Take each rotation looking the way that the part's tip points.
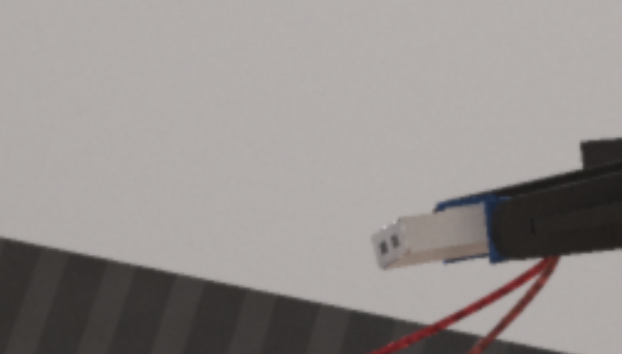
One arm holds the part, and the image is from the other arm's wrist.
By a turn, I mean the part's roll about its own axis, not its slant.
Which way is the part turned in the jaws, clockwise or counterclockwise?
Clockwise
